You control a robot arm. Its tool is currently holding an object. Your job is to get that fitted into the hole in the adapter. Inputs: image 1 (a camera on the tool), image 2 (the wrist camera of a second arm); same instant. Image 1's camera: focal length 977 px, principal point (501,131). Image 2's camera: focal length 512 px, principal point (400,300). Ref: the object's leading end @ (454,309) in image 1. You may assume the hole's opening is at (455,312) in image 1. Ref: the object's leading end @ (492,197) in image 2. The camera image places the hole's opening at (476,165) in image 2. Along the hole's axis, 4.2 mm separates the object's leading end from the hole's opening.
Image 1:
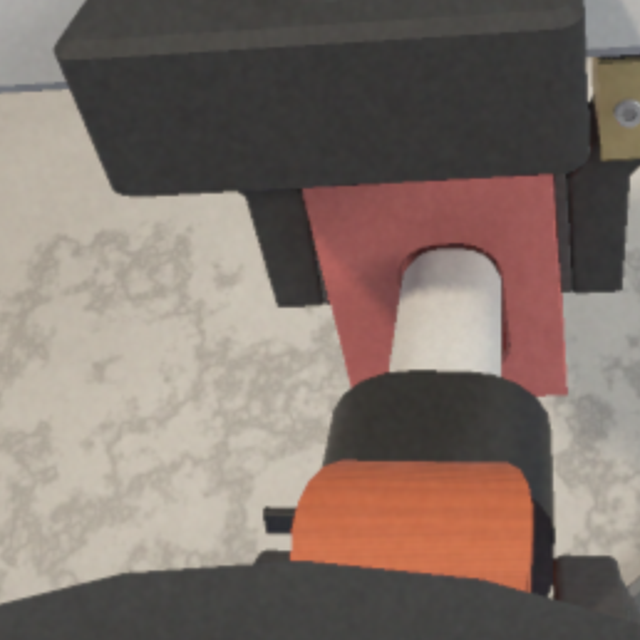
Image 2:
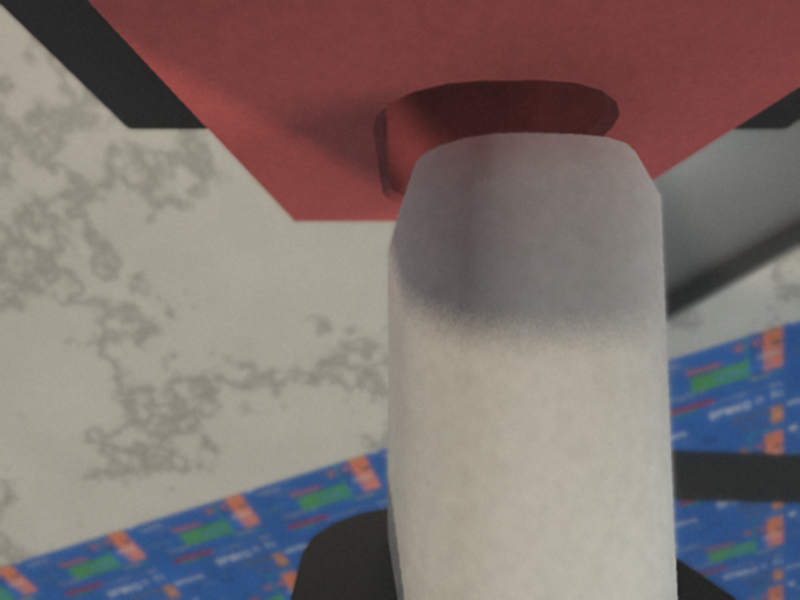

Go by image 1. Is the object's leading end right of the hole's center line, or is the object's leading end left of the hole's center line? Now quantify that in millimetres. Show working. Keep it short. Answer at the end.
Tip at (454,309), hole at (455,312)
Gap along the axis ≈ 4.2 mm
Pushed straight in, it lands at (455,291)
Its miss has a component of 1.8 px left
Scale that way ≈ 5.86 px/mm
Offset = 1.8 / 5.86 = 0.3 mm
Answer: Left, 0.3 mm

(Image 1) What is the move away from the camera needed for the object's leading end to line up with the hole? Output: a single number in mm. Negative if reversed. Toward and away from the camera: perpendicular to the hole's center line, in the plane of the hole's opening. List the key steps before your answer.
Image 1: tip at (454,309), hole at (455,312)
Image 2: tip at (492,197), hole at (476,165)
Let g be the gap along the axis, d the offset away from image 1's camera, and s the offset to the right in image 1
s ≈ -0.3 mm
In image 1 it looks -0.6 mm out along the axis: 0.69 g + 0.72 d = -0.6
In image 2 it looks 2.5 mm out along the axis: 0.95 g + 0.31 d + 0.1 s = 2.5
Solving: g = 4.3 mm, d = -4.9 mm
Answer: +4.9

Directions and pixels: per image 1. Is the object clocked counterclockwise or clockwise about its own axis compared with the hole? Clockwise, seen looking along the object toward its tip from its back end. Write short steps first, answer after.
Across its tip, its midline runs from (411,308) to (496,309)
Matched to the hole, that would run from (411,311) to (496,306)
So it's rolled about 5° clockwise
Answer: Clockwise

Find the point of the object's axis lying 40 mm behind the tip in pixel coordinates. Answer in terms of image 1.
(436,521)

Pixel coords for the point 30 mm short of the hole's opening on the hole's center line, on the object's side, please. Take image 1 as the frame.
(444,456)

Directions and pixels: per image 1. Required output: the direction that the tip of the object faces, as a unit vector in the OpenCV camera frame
[0.02, -0.55, 0.84]

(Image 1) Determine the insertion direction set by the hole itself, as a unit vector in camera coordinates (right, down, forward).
[0.02, -0.55, 0.84]

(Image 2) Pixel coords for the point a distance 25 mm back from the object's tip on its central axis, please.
(497,518)

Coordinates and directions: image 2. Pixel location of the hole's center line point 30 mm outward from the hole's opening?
(481,507)

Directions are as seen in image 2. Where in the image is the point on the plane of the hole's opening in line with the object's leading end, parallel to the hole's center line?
(491,145)
